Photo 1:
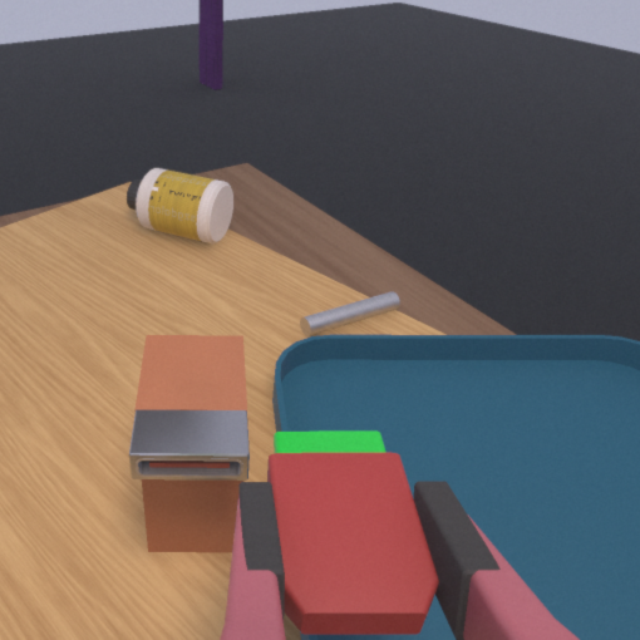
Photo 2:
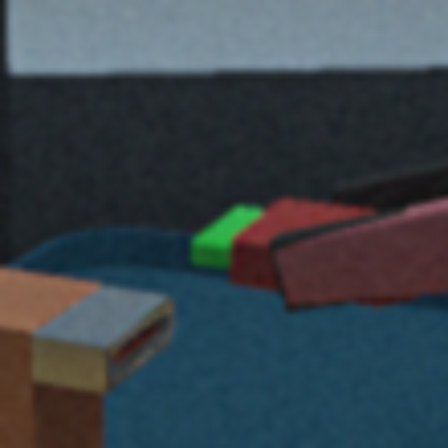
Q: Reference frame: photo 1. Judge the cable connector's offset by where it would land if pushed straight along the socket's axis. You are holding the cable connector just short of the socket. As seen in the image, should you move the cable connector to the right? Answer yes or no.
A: No
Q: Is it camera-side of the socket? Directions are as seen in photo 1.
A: Yes.
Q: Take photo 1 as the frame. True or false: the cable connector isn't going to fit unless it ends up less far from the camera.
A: False
